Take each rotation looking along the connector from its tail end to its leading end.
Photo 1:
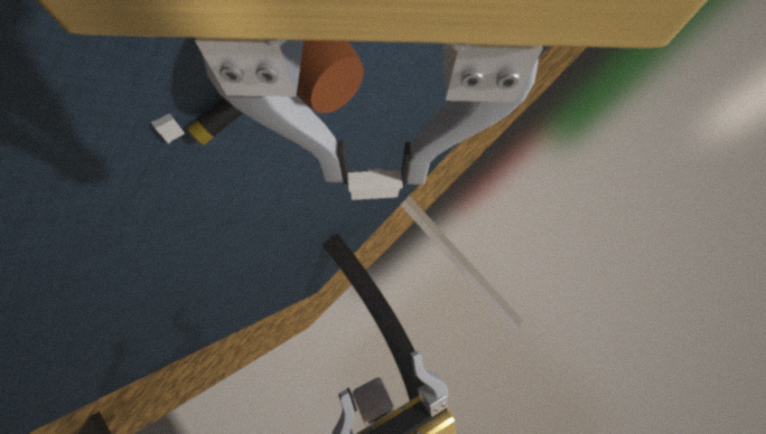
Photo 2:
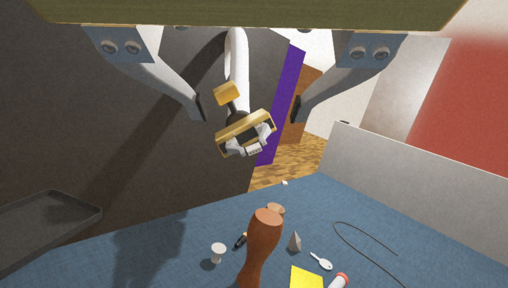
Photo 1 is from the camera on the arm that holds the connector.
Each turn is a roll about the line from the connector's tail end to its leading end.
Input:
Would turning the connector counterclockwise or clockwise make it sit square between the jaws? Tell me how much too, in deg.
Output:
6° clockwise
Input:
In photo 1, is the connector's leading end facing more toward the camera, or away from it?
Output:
Away
